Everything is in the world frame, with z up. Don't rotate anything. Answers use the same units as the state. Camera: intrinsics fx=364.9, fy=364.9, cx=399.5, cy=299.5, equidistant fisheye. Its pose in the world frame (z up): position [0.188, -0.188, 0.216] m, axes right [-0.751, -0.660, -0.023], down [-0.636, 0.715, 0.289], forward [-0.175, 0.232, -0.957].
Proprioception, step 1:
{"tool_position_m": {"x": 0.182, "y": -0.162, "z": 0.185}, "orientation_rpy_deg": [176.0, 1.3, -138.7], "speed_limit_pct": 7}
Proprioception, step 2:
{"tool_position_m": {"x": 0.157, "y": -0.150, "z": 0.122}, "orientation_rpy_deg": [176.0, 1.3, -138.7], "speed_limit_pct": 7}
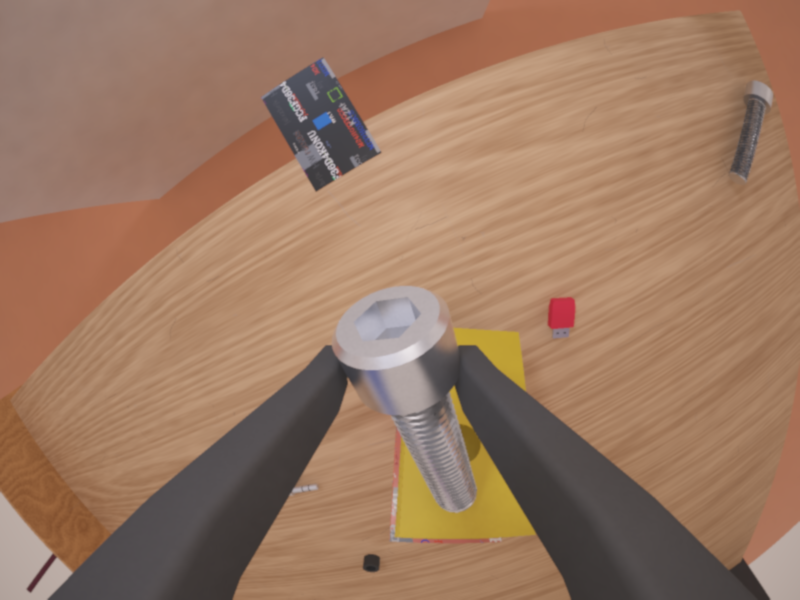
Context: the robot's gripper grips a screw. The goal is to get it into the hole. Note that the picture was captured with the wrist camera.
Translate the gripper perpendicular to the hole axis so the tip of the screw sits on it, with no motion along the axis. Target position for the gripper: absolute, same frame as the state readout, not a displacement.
{"x": 0.164, "y": -0.164, "z": 0.100}
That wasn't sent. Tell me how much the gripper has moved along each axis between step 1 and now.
{"x": -0.025, "y": 0.012, "z": -0.063}
